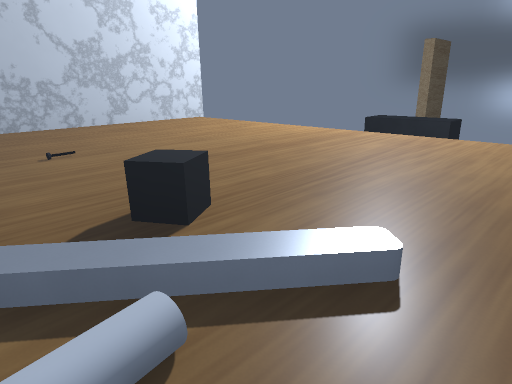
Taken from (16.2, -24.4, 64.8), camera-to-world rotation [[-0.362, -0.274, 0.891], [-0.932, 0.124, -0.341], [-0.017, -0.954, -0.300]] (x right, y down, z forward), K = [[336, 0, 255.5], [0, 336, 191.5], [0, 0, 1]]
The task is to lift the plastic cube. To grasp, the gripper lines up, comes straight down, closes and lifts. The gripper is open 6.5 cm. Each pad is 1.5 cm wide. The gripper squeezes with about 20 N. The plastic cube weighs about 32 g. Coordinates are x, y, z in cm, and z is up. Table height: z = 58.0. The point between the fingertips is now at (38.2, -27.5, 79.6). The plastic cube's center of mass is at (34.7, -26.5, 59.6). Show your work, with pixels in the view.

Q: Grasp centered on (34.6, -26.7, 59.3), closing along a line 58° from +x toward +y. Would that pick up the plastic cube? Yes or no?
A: Open fingertips: (122, 187) and (231, 192)
Their height above the table: 1.3 cm
Way in: clear.
The fingers overlap it by 2.0 cm from their tips.
Width at the pads: 3.3 cm
Once gripped, the pads press on it head-on.
Weight: about 32 g
Center of mass: (171, 184), 0.1 cm horizontally from the middle of where it's gripped
The pads can hold that.
Answer: Yes
